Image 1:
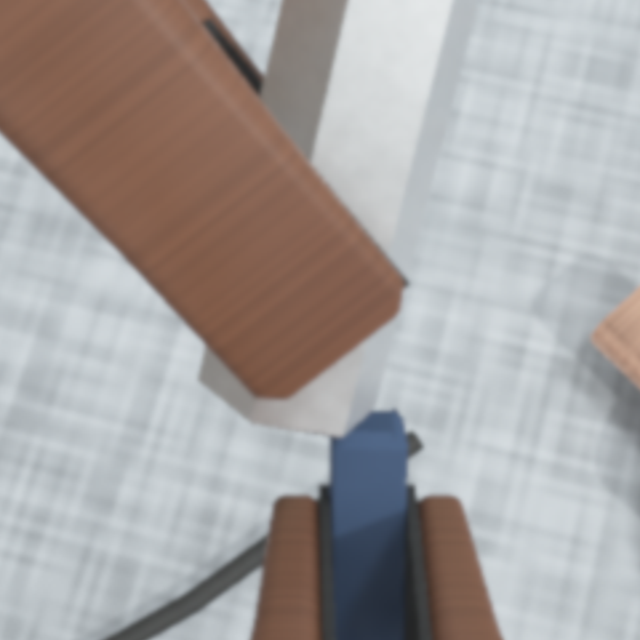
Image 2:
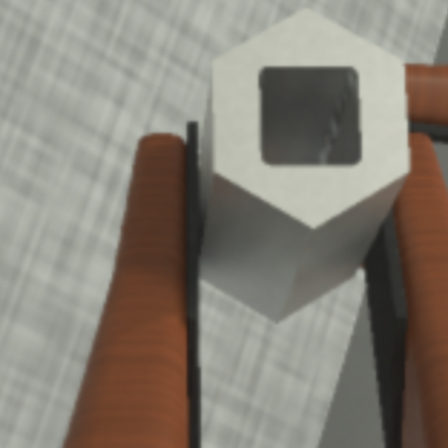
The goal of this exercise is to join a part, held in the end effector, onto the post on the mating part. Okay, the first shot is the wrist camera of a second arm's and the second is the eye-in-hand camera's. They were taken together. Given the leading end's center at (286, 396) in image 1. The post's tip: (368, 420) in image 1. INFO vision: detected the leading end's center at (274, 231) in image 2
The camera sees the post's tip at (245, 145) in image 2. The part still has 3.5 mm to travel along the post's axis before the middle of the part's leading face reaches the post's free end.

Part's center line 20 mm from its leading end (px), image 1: (340, 168)
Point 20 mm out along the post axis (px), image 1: (370, 192)
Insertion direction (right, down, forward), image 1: [0.01, 0.95, 0.30]
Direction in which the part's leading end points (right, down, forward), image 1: [-0.20, 0.93, 0.30]
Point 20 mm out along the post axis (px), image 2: (251, 137)
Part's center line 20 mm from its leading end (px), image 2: (291, 175)
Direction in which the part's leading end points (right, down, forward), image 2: [-0.02, 0.42, 0.91]
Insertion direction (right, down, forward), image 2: [0.02, 0.22, 0.98]
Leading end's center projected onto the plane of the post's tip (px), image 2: (272, 231)
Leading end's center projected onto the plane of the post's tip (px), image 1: (286, 436)
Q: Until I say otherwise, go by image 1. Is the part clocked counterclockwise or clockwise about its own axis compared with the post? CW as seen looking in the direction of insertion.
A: Counterclockwise
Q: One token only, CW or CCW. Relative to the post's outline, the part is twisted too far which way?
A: CCW
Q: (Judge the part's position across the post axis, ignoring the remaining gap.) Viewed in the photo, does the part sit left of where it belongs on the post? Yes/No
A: Yes
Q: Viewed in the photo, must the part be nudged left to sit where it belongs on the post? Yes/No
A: No
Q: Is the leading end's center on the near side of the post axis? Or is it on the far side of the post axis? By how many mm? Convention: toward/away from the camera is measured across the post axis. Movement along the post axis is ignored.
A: 3.2 mm to the near side
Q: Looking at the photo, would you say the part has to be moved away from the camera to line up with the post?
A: Yes
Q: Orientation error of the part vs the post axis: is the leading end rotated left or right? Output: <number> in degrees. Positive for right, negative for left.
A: -12
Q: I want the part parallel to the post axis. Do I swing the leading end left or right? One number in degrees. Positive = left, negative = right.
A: -12
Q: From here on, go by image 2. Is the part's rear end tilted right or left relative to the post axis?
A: Right
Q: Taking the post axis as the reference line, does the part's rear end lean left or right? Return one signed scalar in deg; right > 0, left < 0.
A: 2
